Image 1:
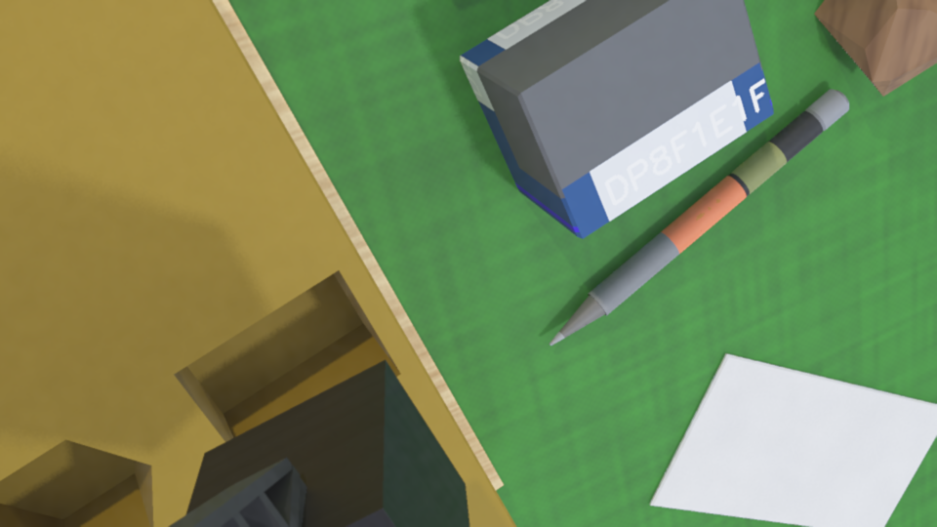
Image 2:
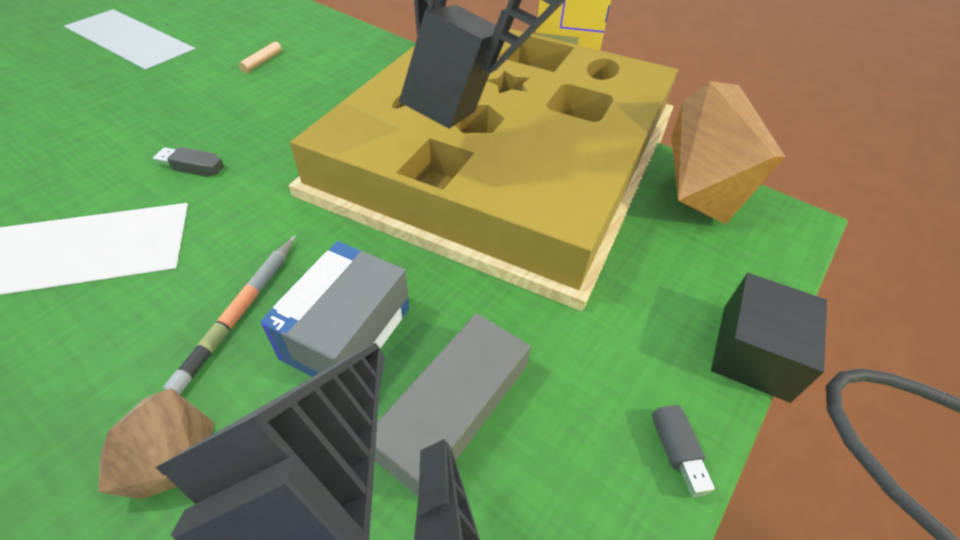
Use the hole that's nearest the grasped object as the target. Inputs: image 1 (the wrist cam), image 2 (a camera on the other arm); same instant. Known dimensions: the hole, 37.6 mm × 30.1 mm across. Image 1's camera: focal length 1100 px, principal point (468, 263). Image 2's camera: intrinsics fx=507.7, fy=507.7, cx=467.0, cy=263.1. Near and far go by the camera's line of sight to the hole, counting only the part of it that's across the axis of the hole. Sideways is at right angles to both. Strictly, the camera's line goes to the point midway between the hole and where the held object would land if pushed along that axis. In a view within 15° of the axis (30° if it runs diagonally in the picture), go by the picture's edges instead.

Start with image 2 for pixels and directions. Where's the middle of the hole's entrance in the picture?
(436, 162)
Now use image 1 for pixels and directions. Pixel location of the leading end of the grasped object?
(336, 468)
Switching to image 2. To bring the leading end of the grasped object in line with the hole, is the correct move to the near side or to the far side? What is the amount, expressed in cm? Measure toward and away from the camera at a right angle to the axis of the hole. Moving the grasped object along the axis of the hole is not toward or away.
0.1 cm to the near side
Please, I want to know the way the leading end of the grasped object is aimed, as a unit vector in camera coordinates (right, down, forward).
[-0.35, 0.73, 0.58]
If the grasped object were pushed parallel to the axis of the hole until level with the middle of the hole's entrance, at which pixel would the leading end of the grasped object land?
(439, 161)
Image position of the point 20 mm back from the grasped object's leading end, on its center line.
(451, 69)
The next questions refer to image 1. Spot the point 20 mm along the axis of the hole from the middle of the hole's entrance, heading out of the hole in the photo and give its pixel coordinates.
(322, 425)
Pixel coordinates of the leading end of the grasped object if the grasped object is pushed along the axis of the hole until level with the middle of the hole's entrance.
(283, 373)
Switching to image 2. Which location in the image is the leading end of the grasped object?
(438, 107)
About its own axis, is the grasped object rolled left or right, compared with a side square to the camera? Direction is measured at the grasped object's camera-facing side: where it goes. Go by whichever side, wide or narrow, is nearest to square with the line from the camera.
Left
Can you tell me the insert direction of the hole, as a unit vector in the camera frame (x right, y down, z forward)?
[-0.02, 0.67, 0.75]
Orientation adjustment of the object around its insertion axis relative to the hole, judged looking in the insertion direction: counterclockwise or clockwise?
clockwise
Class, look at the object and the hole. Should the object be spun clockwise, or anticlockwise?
clockwise
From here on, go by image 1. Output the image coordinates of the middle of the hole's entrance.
(293, 374)
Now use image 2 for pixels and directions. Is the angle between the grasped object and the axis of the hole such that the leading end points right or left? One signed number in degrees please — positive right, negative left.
-19.4
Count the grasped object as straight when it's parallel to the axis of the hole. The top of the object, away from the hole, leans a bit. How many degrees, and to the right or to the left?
19.4° to the right
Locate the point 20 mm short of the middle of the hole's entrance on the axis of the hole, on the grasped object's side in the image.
(435, 132)
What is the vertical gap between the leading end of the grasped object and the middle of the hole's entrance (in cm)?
3.5
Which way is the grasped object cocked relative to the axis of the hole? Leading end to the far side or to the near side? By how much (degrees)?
8.6° to the near side
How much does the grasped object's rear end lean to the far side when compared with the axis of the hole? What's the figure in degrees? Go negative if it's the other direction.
8.6
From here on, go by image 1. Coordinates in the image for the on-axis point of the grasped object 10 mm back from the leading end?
(333, 500)
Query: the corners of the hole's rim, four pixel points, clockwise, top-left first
(173, 374), (338, 269), (401, 373), (249, 473)
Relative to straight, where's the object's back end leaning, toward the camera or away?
It's leaning toward the camera.
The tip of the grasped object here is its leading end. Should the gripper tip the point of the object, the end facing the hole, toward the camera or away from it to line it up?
Toward the camera
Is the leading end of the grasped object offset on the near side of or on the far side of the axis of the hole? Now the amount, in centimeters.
0.1 cm to the near side
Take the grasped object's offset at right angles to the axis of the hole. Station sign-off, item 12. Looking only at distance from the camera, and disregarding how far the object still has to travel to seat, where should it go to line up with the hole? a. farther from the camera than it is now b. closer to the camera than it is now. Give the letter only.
a
